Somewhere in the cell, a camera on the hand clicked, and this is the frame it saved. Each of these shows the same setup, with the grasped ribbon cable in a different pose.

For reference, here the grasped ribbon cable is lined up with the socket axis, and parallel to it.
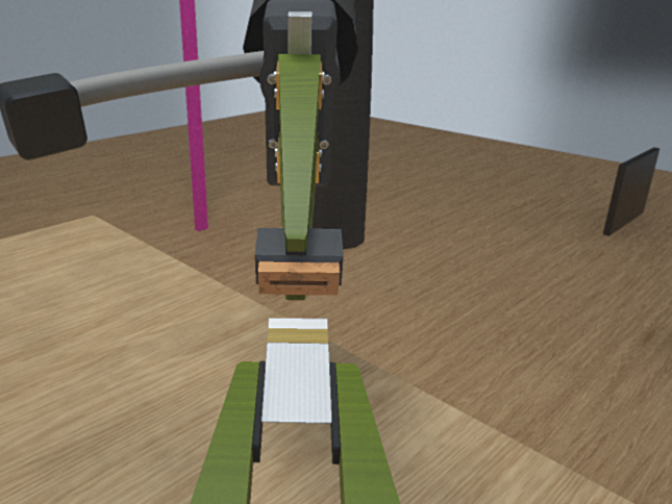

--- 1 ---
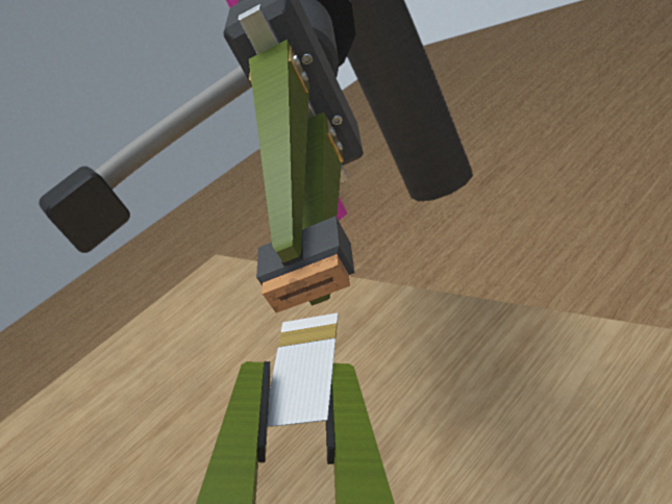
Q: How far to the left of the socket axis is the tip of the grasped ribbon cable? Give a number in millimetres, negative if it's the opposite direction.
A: -1

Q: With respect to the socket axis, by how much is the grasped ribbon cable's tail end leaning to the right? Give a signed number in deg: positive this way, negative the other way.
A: -8

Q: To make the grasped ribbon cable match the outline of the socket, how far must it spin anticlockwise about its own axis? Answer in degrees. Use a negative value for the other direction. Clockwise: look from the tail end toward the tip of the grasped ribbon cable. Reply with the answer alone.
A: 7

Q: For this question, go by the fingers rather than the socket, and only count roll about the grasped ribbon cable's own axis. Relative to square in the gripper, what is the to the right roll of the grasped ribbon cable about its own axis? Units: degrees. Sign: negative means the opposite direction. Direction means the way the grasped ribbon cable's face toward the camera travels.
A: -20

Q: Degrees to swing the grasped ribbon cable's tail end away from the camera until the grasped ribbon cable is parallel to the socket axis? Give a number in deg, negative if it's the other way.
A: 1

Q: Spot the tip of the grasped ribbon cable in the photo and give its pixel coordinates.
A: (310,318)

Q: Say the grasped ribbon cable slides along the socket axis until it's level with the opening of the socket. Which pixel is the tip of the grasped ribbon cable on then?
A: (309,295)

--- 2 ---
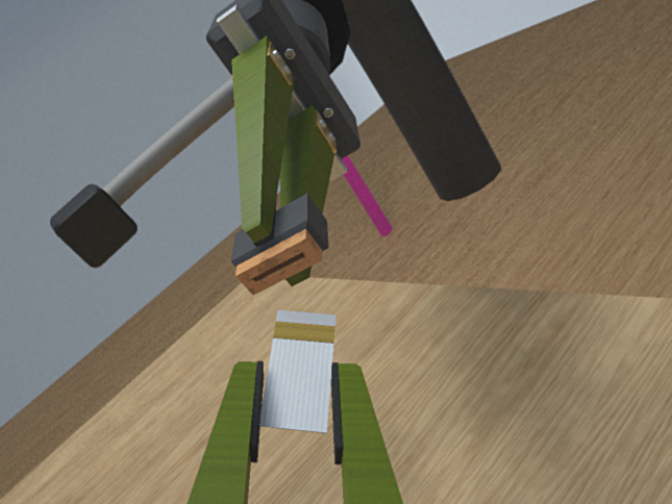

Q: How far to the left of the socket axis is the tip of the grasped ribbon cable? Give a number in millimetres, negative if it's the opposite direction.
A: -9

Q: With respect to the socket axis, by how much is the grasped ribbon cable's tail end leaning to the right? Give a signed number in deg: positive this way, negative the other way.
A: -5

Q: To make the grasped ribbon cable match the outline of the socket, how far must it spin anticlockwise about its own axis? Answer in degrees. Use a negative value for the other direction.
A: 34

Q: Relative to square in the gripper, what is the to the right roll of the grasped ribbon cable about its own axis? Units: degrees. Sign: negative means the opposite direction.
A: 0

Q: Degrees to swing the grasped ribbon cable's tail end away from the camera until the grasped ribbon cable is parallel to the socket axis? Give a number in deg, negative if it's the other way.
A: -9

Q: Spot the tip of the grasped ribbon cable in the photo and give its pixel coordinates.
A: (306,313)

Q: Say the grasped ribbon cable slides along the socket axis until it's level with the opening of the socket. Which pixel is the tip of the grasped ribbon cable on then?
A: (306,286)
